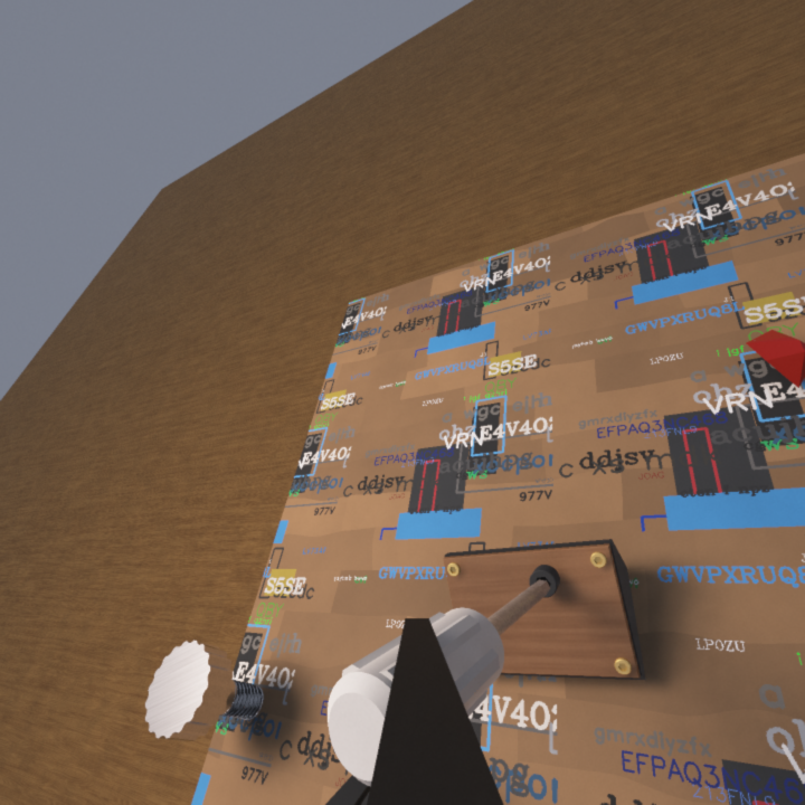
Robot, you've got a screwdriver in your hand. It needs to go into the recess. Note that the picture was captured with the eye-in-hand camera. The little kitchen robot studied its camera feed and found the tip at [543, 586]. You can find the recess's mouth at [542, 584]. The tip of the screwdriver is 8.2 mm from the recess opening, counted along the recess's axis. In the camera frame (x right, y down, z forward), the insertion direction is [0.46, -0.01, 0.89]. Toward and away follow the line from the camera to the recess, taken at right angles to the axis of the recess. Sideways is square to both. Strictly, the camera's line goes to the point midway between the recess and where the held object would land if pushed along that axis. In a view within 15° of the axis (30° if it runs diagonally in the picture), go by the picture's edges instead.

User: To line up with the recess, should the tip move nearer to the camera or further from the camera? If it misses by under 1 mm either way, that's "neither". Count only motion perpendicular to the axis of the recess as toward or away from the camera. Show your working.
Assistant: Tip at [543, 586], recess at [542, 584]
Gap along the axis ≈ 8.2 mm
Pushed straight in, it lands at [546, 580]
Its miss has a component of 5.4 px nearer to the camera
Scale that way ≈ 2.07 px/mm
Offset = 5.4 / 2.07 = 2.6 mm
Answer: further
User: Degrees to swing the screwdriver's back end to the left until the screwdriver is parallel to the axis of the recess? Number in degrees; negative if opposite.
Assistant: -7
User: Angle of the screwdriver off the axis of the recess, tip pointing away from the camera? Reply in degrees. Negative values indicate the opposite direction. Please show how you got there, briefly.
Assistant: Tip at [543, 586]
50 mm back along its center line: [500, 621]
If it were straight, that would be at [513, 636]
The difference has a component of 3.4 px nearer to the camera
At about 2.62 px/mm, that's 3.4 / 2.62 = 1.3 mm
Its back end leans asin(1.3 / 50) = 1° that way, so its tip points further from the camera
Answer: 1
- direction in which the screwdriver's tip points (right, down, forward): [0.54, 0.07, 0.84]
